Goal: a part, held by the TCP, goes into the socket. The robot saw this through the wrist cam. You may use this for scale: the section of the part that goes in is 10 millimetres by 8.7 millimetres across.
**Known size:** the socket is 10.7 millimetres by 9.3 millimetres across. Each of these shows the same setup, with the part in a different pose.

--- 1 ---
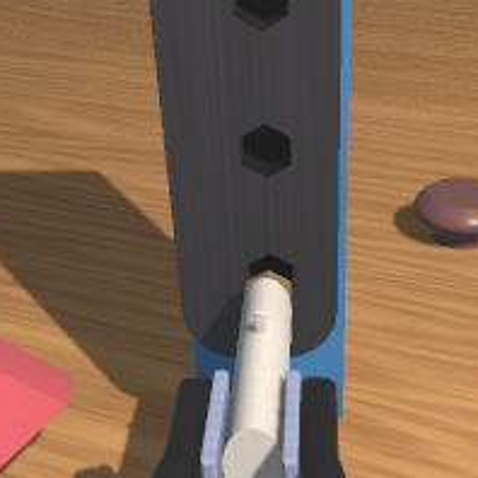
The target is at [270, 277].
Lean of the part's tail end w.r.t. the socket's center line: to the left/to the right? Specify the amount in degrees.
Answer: 0°

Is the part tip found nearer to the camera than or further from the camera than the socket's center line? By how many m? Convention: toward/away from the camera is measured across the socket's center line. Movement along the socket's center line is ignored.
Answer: 0.0000 m

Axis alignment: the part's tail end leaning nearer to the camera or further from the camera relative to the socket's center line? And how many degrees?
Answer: 0°

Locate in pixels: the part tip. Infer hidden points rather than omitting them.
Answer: [269, 291]

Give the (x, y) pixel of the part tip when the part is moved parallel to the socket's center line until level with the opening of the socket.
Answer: [270, 277]

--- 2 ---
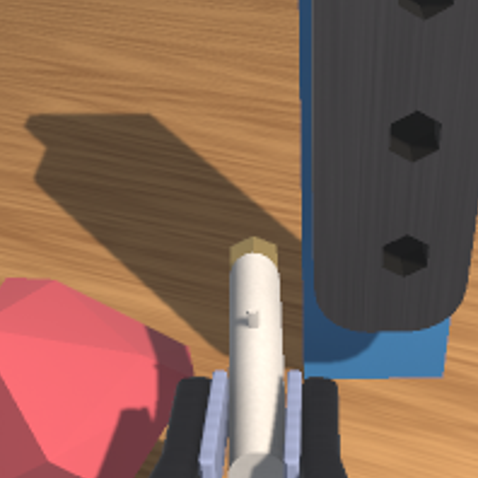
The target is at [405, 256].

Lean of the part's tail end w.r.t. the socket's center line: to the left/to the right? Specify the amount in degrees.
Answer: 2° right

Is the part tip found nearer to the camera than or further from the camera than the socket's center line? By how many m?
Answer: 0.0092 m nearer

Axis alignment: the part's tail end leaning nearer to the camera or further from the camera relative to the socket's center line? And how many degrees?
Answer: 8° further

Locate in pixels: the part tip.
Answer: [254, 254]

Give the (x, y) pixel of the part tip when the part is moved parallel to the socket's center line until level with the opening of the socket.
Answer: [255, 228]

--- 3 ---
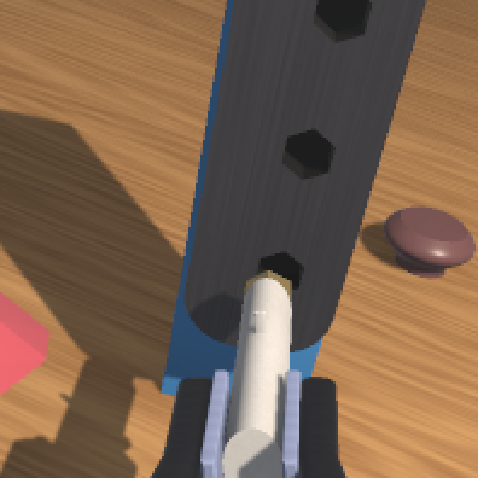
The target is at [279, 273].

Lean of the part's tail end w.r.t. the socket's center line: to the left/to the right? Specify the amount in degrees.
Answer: 0°

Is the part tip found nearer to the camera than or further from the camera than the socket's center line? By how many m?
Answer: 0.0019 m nearer

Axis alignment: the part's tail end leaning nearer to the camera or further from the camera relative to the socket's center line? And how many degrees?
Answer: 0°

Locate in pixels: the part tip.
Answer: [269, 291]

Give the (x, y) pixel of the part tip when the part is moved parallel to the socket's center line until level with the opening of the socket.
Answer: [271, 264]

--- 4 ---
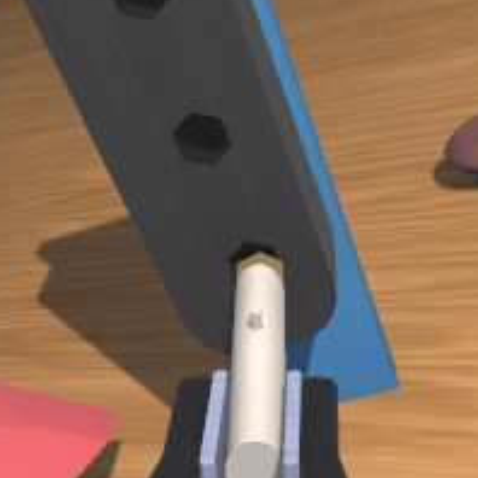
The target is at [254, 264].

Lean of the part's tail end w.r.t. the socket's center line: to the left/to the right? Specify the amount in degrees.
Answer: 3° right

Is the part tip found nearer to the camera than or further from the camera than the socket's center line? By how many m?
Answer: 0.0005 m further

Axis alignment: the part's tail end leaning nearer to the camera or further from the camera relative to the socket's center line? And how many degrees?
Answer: 7° further

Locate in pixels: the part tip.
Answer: [260, 271]

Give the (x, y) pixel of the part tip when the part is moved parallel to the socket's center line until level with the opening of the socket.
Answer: [261, 267]

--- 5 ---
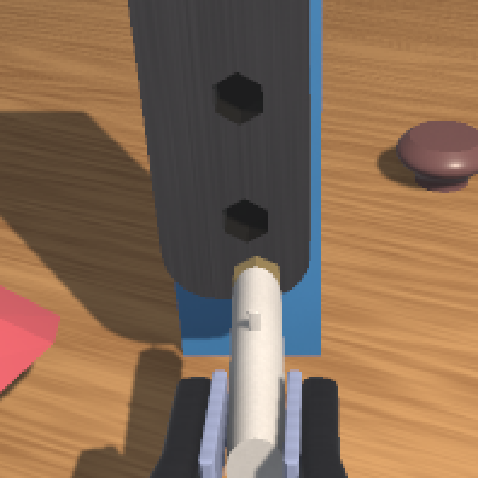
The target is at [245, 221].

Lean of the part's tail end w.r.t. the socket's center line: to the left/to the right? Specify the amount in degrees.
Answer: 3° right

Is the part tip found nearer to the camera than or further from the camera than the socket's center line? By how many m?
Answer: 0.0009 m further

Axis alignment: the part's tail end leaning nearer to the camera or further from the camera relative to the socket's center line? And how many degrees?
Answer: 1° further

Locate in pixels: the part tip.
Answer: [257, 275]

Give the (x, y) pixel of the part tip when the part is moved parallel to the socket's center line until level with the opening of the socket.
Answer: [261, 226]

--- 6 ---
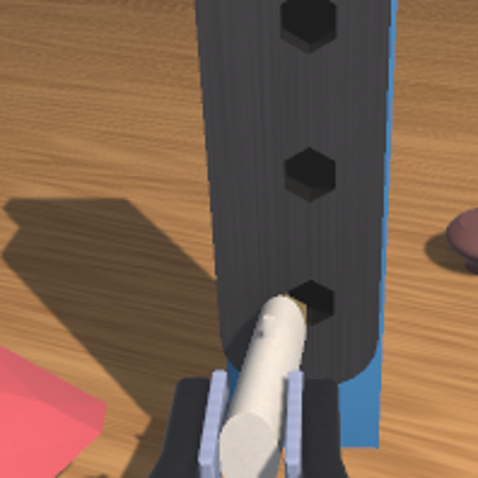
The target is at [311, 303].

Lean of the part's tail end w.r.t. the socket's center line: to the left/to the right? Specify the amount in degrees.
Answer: 4° left

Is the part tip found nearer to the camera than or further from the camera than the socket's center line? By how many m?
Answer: 0.0029 m further

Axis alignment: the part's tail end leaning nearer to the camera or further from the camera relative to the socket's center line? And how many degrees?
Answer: 6° nearer

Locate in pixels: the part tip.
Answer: [285, 315]

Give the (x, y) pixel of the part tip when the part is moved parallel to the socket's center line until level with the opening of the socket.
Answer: [285, 313]

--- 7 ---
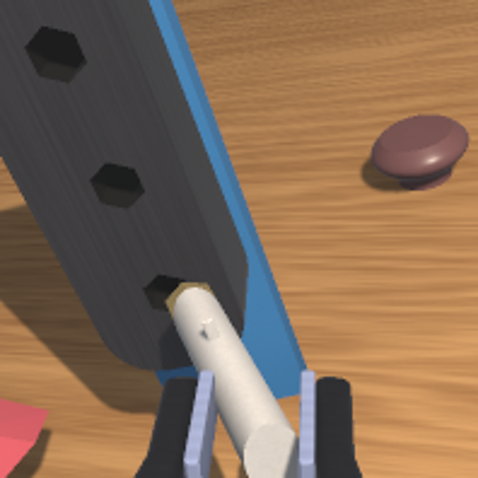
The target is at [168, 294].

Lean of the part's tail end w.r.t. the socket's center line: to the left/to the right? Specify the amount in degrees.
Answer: 19° right

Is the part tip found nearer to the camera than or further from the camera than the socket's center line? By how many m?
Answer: 0.0095 m nearer

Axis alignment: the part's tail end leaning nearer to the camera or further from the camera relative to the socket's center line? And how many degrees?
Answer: 11° nearer

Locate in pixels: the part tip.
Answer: [189, 301]

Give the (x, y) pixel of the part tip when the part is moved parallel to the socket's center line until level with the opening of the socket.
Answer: [196, 262]

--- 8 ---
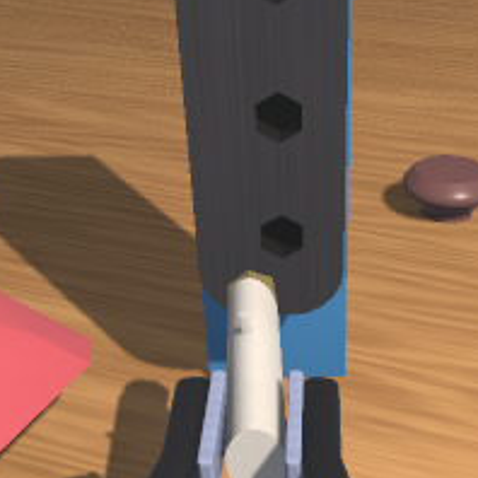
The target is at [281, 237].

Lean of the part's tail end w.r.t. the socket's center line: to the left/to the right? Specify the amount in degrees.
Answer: 3° right

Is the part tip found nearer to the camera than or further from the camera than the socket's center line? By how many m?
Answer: 0.0004 m further

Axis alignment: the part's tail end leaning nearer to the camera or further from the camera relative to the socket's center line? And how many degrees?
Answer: 0°

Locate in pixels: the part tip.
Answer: [252, 290]

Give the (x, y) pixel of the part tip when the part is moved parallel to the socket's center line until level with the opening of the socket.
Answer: [255, 237]
